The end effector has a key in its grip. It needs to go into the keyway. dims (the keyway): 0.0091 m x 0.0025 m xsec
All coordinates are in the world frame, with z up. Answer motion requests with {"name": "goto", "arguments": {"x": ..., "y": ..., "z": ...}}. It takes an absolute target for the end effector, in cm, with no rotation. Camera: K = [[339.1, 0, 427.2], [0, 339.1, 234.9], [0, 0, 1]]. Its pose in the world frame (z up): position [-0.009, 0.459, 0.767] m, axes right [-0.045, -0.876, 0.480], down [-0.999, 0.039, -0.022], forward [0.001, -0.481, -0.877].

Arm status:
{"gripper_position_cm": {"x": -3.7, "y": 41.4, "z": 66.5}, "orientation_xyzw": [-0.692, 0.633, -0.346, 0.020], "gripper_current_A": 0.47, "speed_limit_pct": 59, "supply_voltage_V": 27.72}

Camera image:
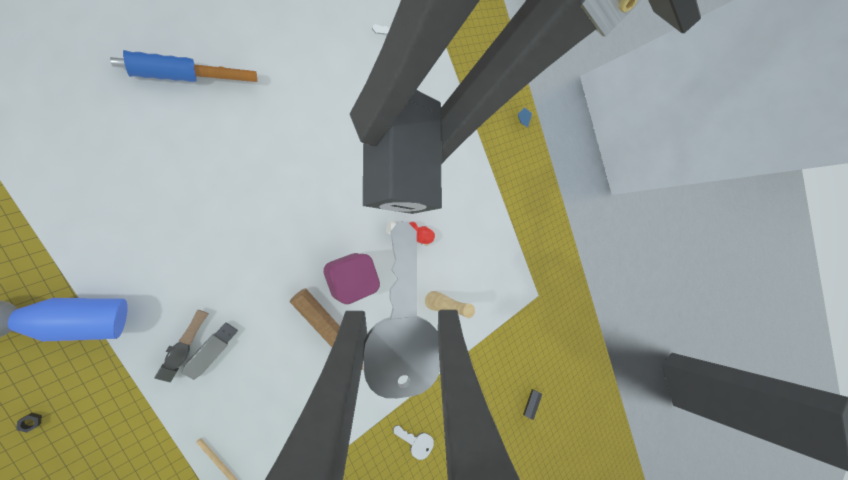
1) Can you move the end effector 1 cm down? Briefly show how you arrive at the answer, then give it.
Now at {"x": -3.7, "y": 41.4, "z": 66.5}
Move by {"x": 0.0, "y": 0.0, "z": -1.0}
x: -3.7 + 0.0 = -3.7
y: 41.4 + 0.0 = 41.4
z: 66.5 - 1.0 = 65.5
Answer: {"name": "goto", "arguments": {"x": -3.7, "y": 41.4, "z": 65.5}}
